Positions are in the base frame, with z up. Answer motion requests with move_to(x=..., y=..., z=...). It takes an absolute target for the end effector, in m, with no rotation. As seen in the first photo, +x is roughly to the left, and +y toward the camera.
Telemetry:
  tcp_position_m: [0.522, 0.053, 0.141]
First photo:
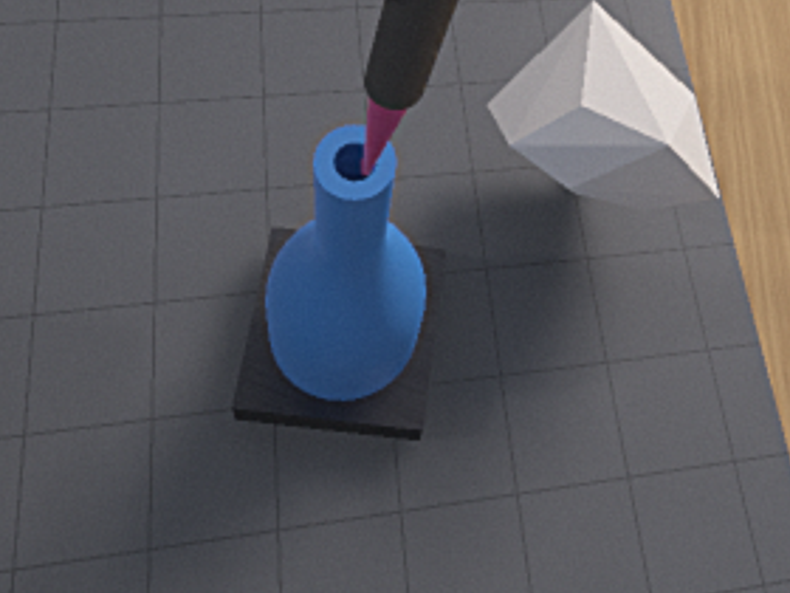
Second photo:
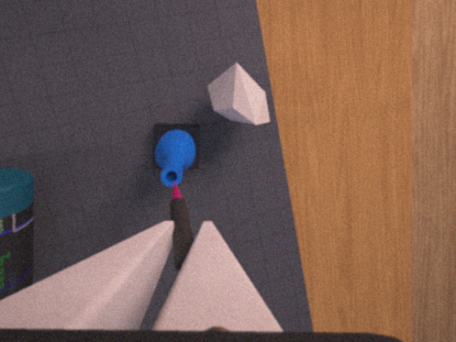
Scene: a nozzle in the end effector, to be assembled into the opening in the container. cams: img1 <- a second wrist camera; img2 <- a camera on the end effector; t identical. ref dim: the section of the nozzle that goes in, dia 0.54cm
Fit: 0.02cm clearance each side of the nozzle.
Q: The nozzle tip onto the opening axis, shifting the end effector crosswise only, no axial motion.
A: move_to(x=0.524, y=0.050, z=0.141)

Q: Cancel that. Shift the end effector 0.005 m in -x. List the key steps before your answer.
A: Now at [0.522, 0.053, 0.141]
Move by [-0.005, 0.000, 0.000]
x: 0.522 - 0.005 = 0.517
y: 0.053 + 0.000 = 0.053
z: 0.141 + 0.000 = 0.141
So: move_to(x=0.517, y=0.053, z=0.141)
